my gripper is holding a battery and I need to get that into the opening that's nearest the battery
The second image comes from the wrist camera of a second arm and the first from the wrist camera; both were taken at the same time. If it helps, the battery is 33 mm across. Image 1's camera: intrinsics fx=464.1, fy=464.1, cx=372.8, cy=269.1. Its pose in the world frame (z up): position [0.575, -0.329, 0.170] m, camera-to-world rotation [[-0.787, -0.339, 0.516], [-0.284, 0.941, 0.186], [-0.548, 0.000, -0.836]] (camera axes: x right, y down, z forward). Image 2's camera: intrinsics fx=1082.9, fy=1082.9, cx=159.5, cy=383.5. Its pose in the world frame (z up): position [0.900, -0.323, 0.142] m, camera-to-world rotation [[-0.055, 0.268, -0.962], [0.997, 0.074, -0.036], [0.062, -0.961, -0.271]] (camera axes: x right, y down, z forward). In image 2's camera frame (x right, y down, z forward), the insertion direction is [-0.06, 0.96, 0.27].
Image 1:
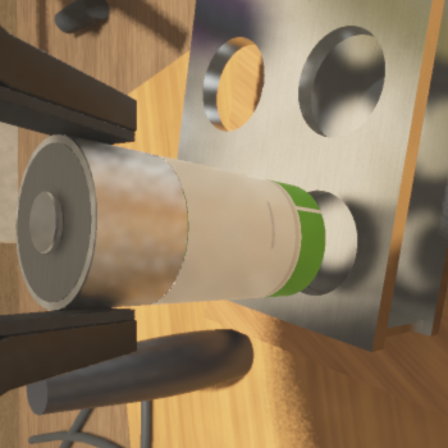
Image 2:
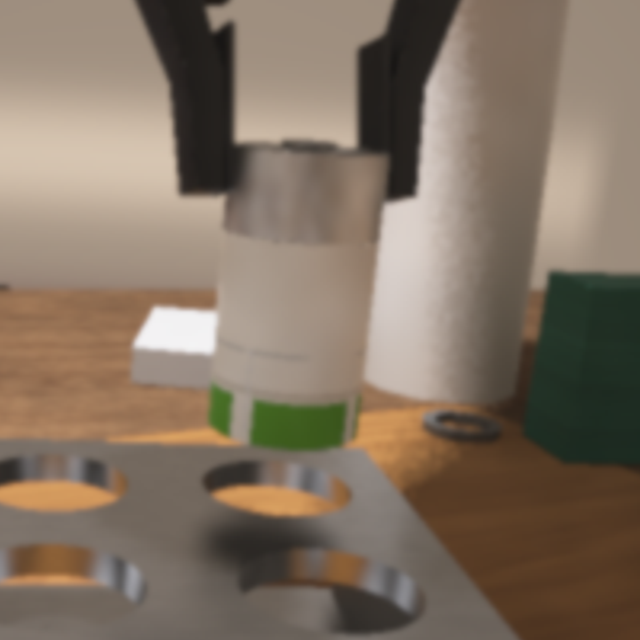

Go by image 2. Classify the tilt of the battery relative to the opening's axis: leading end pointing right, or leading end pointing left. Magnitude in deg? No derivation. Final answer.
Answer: 0 degrees
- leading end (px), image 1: (283, 240)
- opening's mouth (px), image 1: (314, 243)
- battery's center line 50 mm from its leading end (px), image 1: (110, 227)
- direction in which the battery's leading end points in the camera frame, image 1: [0.55, 0.00, 0.84]
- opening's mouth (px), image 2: (276, 486)
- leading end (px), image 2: (281, 427)
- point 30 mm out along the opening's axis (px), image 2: (289, 357)
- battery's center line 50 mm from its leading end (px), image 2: (303, 200)
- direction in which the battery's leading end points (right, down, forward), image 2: [-0.06, 0.96, 0.27]
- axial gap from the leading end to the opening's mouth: 14 mm
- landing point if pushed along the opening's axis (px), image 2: (276, 486)
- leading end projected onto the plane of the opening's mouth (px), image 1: (314, 242)
